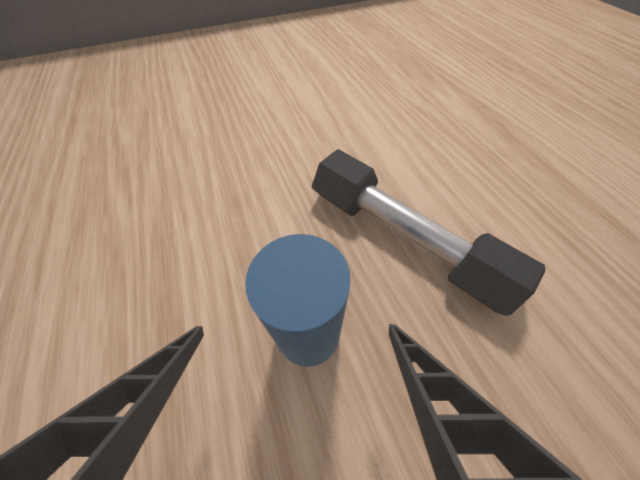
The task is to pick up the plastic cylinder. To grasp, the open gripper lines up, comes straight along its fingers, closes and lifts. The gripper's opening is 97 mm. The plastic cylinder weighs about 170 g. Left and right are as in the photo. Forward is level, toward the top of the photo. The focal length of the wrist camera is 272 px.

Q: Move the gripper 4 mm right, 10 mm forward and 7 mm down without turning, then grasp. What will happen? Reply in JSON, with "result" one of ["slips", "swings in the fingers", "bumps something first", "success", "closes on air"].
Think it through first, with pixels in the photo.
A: Open fingertips: [218, 315] and [390, 314]
Their height above the table: 65 mm
Way in: clear.
The fingers overlap it by 26 mm from their tips.
Width at the pads: 47 mm
Once gripped, the pads press on it about 10° from head-on.
Weight: about 170 g
Center of mass: [304, 311]
The pads can hold that.
Answer: {"result": "success"}
